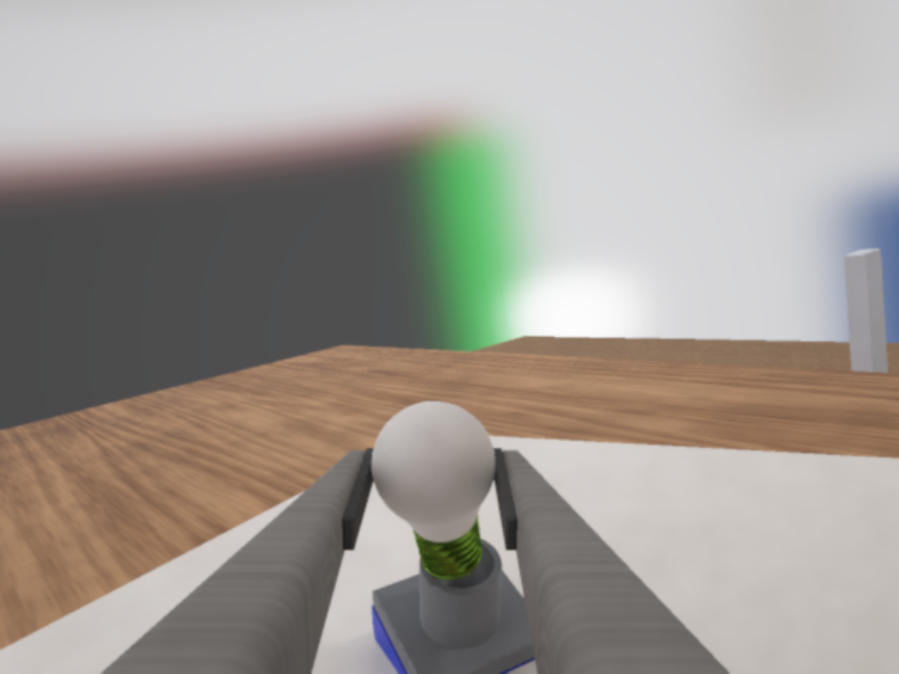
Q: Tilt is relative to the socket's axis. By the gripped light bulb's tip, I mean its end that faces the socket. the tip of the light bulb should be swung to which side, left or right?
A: left
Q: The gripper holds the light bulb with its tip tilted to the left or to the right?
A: The tip is tilted to the right.
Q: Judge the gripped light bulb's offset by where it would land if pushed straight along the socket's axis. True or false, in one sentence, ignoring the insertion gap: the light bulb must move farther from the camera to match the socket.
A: False, it must not move farther from the camera.
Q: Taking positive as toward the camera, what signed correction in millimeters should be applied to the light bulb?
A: +1.0 mm
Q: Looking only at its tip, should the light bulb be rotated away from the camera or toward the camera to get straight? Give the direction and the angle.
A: Toward the camera, 11°
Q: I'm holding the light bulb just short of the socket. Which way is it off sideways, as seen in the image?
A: Left.
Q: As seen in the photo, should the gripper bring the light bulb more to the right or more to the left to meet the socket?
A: It should bring it more to the right.
